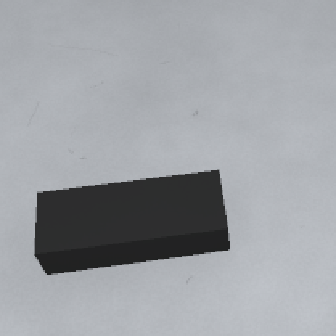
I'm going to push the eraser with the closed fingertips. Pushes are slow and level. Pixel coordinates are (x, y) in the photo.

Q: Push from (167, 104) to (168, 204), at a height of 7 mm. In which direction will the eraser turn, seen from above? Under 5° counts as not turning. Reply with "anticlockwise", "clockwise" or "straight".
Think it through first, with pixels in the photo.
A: In the photo, it goes mostly down.
The center of mass is at (134, 221).
The push's line passes right of the center of mass.
Pushing down, right of the center of mass, turns it clockwise.
Answer: clockwise
